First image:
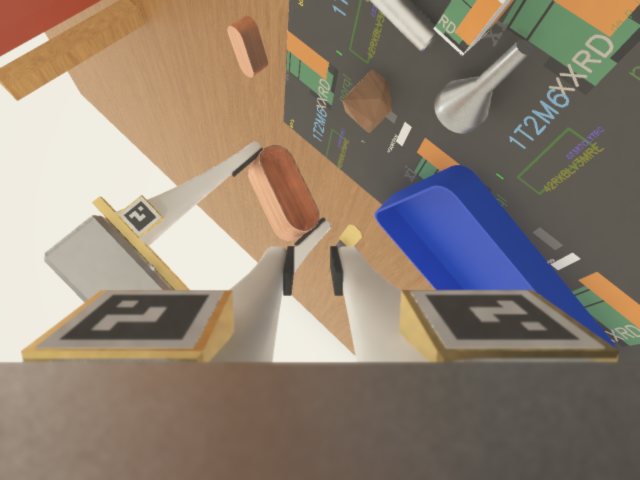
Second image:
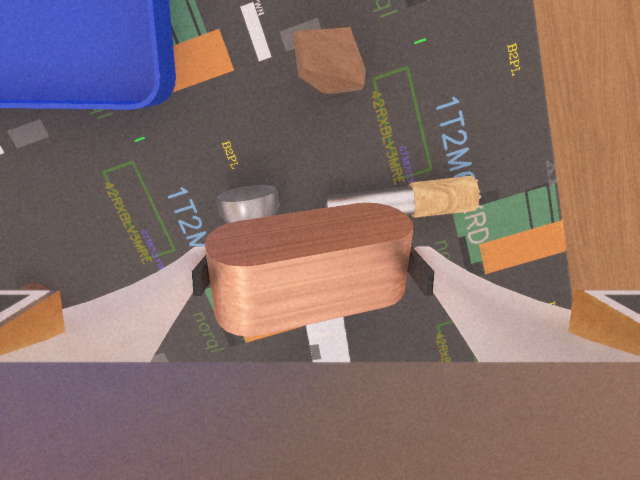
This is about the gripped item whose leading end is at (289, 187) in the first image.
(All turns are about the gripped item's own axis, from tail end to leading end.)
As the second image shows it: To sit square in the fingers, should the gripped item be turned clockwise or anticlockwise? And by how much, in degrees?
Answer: Clockwise, 18°
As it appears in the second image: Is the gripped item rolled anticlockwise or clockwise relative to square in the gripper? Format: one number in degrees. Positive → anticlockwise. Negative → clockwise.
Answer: 18
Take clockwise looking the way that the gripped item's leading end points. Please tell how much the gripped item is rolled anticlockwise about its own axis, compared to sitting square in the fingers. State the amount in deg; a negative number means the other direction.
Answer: 18
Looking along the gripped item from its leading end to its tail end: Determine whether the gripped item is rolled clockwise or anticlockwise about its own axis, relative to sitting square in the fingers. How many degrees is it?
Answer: Clockwise, 18°
